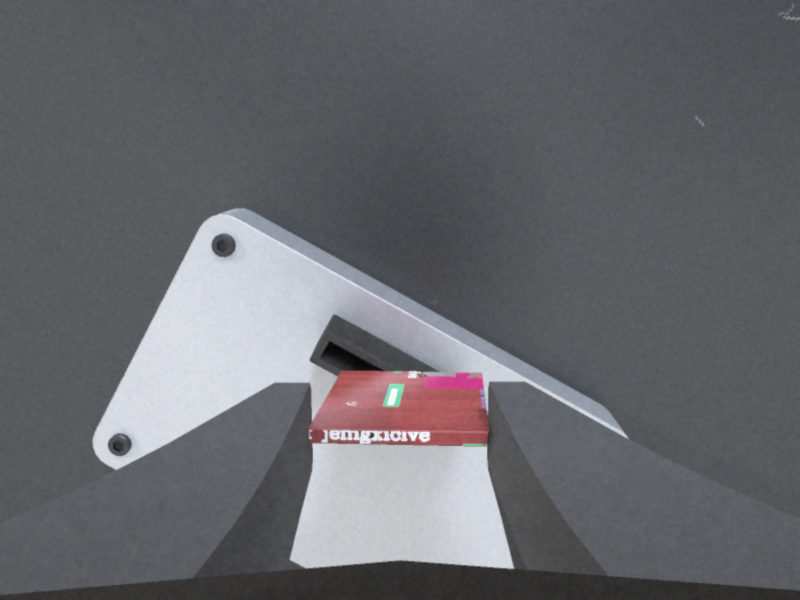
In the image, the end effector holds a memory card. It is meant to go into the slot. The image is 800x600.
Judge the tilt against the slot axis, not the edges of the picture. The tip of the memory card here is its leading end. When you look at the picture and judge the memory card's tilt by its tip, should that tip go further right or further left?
The tip should go further left.
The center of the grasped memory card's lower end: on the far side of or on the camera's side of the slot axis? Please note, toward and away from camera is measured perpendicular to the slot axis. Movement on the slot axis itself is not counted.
camera's side
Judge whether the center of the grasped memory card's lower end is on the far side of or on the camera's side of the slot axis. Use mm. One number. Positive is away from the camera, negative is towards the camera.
-2.3
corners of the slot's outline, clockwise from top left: (329, 340), (457, 410), (447, 427), (319, 358)
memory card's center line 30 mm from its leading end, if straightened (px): (411, 439)
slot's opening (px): (388, 384)
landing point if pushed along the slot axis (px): (411, 373)
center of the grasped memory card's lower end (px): (411, 377)
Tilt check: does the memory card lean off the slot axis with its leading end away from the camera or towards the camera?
away
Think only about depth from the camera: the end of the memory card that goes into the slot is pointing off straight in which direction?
Away from the camera
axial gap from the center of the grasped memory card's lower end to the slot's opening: 2.6 mm
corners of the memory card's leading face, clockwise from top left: (341, 370), (482, 372), (482, 384), (341, 382)
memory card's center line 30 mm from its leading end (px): (399, 433)
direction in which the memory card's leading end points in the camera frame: [0.07, -0.16, 0.99]
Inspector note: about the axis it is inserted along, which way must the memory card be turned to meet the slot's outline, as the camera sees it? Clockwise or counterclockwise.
clockwise
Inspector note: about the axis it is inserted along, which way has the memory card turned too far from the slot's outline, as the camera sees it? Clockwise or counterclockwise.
counterclockwise
